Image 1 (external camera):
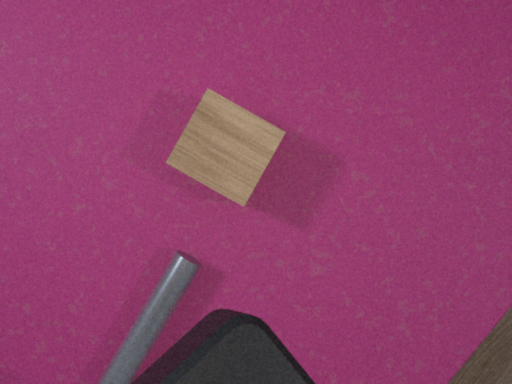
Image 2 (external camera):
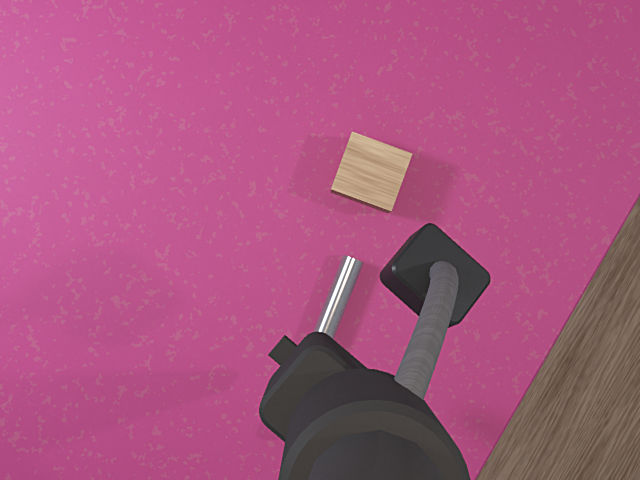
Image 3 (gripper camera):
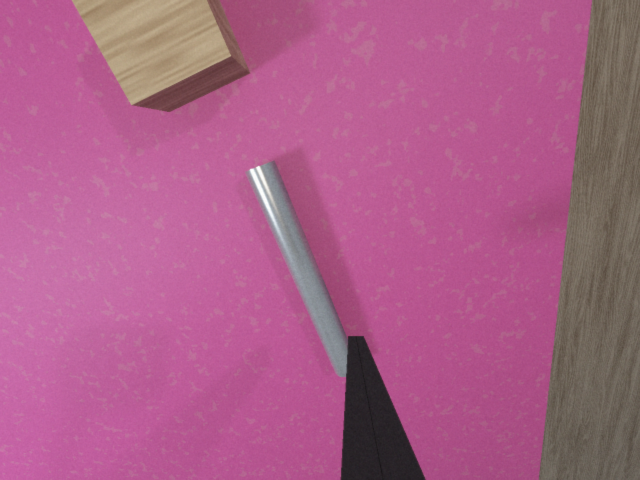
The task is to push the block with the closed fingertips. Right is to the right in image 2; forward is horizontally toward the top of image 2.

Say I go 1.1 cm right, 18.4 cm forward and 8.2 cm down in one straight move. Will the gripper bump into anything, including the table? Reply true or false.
true
